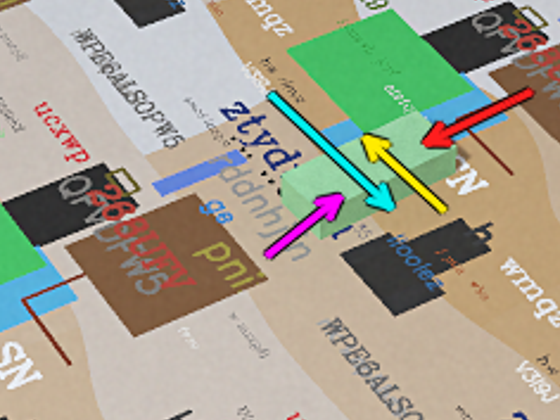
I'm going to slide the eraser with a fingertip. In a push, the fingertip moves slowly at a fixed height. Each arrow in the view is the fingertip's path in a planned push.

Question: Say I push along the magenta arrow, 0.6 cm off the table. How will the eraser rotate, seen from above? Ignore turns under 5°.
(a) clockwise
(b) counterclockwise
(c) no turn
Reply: c
